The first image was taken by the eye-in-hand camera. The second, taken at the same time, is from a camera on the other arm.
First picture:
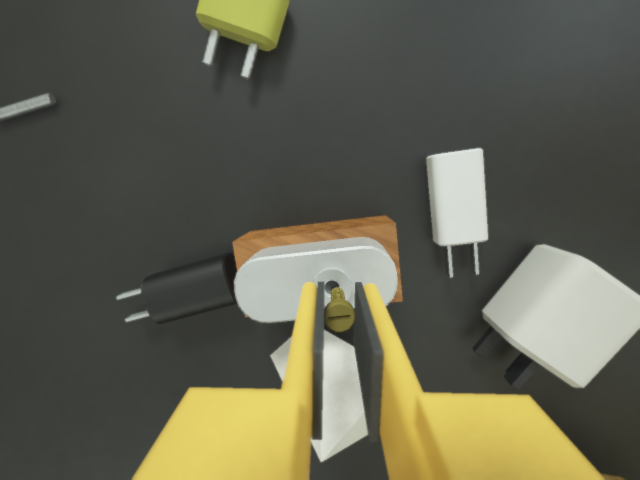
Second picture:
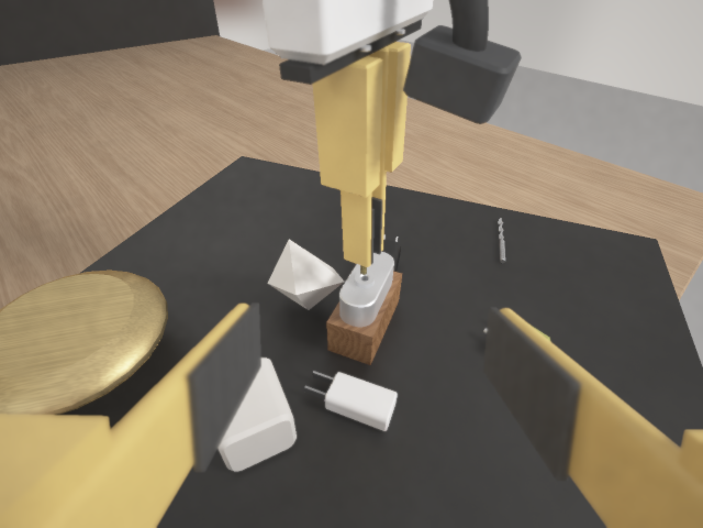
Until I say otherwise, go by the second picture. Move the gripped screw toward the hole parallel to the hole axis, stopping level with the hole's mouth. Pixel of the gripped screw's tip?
(363,279)
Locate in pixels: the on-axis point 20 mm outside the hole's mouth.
(365,256)
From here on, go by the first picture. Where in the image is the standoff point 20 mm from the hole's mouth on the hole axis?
(331,307)
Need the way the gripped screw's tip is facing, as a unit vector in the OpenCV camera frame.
[0.02, -0.20, 0.98]
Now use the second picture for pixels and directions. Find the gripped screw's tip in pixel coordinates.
(363,272)
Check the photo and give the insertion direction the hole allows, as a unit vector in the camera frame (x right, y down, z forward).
[-0.01, 0.76, 0.65]
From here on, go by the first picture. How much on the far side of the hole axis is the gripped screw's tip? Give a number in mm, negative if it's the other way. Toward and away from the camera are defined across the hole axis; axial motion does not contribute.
0.0
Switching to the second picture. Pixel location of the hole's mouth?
(364,277)
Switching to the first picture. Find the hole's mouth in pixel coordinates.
(332,288)
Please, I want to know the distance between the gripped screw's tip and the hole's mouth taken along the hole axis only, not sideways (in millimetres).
6.0 mm
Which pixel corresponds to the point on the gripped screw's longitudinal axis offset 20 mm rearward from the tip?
(339,316)
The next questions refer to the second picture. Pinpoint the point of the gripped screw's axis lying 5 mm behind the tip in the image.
(363,267)
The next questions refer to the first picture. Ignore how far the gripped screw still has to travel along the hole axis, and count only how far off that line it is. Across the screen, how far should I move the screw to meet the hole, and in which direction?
2.0 mm to the left
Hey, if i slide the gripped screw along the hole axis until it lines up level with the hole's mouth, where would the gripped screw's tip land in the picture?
(337,288)
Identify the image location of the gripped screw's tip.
(337,293)
